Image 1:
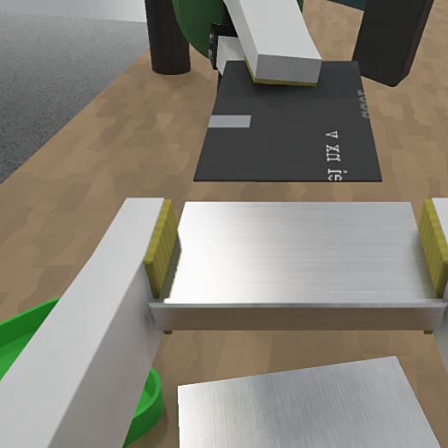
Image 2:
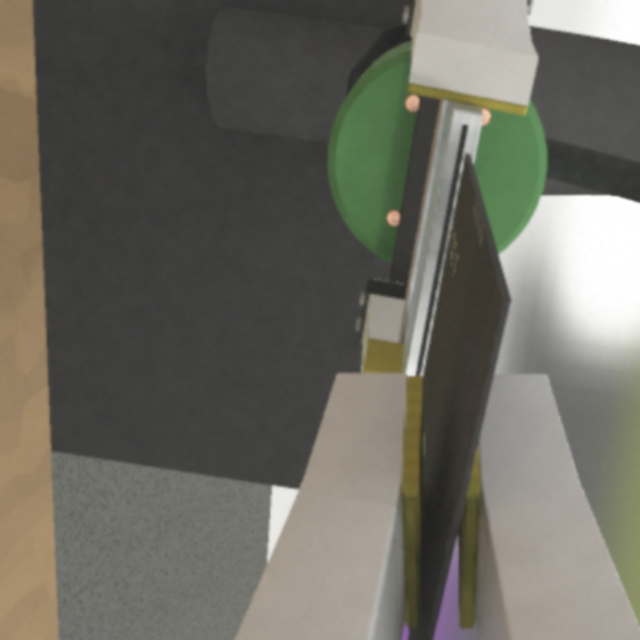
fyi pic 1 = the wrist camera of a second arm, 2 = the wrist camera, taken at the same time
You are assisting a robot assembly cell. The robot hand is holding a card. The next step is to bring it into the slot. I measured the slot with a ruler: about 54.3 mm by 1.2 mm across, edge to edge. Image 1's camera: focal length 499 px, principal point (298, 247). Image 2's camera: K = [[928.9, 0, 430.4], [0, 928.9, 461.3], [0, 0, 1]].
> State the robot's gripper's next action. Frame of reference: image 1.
Shift the card 3.0 mm right and 0.5 mm to the far side. Then slide it straight in.
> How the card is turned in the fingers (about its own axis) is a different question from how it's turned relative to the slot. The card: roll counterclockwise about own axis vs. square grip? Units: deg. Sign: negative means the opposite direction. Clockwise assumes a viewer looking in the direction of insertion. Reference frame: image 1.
-10
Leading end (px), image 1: (287, 181)
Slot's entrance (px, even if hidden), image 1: (298, 210)
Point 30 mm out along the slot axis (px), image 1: (298, 151)
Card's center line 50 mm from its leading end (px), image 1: (290, 101)
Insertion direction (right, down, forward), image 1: [0.00, 0.67, -0.74]
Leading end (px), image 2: (439, 299)
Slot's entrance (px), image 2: (438, 265)
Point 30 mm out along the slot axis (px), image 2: (439, 312)
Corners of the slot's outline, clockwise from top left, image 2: (461, 129), (467, 131), (419, 384), (413, 383)
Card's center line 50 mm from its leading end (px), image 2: (445, 405)
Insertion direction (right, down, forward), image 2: [0.00, -0.46, 0.89]
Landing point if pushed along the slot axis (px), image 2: (439, 279)
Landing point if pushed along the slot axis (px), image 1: (287, 208)
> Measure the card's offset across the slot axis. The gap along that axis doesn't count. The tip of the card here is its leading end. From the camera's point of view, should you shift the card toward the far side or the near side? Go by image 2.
The near side
